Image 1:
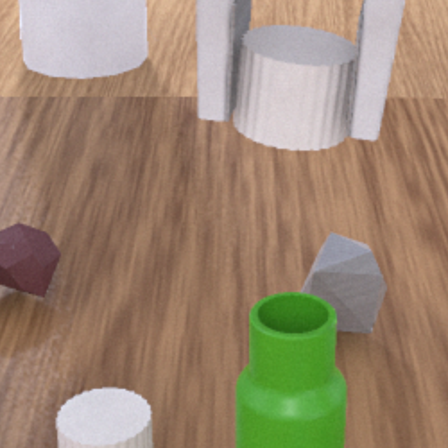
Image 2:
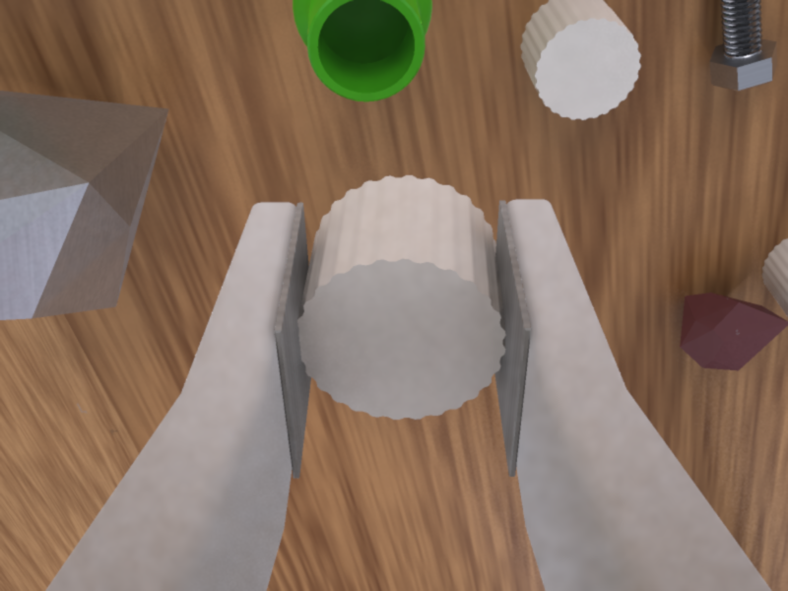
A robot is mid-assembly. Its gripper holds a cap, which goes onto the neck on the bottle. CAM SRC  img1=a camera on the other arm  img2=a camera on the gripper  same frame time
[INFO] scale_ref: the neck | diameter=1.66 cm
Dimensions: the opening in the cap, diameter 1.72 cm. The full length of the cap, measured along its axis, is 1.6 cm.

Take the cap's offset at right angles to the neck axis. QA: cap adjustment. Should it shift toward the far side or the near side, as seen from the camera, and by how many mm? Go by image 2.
Near side, 13.4 mm

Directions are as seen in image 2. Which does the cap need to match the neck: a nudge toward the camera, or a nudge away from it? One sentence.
It needs a nudge toward the camera.

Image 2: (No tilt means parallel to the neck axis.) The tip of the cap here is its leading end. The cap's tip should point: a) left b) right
a

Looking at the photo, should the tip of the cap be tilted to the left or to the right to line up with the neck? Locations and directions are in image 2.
To the left.

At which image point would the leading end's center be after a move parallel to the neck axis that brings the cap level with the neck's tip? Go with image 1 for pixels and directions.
(286, 277)

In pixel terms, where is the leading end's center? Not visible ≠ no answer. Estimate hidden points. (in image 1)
(289, 126)

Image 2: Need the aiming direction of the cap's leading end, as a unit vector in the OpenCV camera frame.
[0.04, -0.60, 0.80]

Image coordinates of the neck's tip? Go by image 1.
(293, 313)

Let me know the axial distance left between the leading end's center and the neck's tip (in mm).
32.9 mm

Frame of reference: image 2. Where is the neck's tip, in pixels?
(366, 47)

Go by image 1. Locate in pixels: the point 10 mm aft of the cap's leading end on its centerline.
(296, 77)

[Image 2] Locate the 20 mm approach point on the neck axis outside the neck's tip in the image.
(372, 107)

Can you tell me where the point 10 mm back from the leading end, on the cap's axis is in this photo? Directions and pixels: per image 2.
(402, 307)

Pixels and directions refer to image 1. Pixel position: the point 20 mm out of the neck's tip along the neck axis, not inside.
(295, 220)

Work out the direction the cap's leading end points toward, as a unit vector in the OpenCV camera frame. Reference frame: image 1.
[-0.12, 0.90, 0.42]

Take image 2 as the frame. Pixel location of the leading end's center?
(404, 255)

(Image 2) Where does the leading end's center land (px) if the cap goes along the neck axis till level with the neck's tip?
(389, 132)
